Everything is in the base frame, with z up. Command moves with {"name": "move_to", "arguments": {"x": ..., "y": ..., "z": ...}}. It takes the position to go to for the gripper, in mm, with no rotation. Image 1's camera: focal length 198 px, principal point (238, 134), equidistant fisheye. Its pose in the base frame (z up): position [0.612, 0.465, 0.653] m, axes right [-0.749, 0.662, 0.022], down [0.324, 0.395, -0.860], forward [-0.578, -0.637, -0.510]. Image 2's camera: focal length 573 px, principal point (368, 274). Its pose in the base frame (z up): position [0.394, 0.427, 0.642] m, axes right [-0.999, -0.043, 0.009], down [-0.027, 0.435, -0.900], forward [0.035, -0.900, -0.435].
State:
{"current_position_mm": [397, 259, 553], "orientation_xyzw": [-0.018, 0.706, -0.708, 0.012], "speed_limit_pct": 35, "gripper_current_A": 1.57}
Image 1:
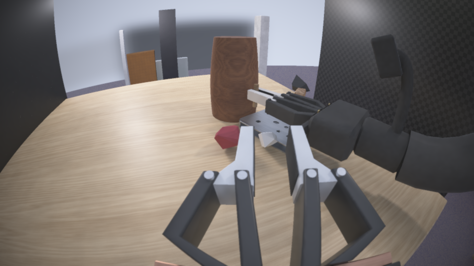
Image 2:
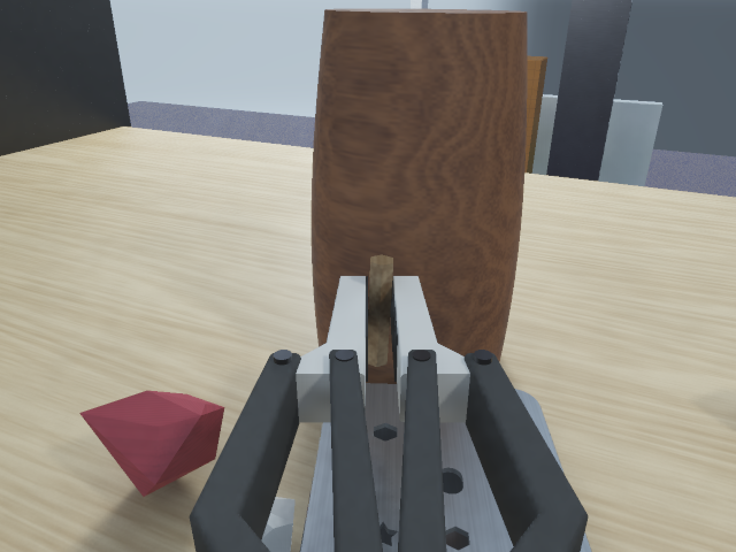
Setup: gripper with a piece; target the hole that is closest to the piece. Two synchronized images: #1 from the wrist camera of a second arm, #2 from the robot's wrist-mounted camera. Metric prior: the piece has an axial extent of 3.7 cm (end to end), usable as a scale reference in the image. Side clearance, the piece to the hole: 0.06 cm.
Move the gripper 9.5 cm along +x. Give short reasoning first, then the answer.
Now at [397, 259, 553]
Move by [95, 0, 0]
x: 397 + 95 = 492
y: 259 + 0 = 259
z: 553 + 0 = 553
Final answer: {"name": "move_to", "arguments": {"x": 492, "y": 259, "z": 553}}
